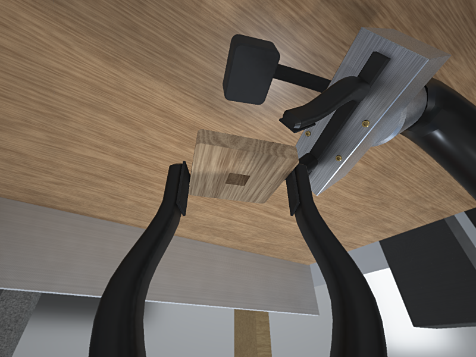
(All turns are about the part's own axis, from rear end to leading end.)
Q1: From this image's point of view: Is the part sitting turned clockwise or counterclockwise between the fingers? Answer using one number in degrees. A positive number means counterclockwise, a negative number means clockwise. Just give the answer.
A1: -15.0
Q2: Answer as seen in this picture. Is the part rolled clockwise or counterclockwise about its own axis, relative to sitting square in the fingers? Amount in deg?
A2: 15.0° clockwise
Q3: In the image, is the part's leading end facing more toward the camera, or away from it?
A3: away
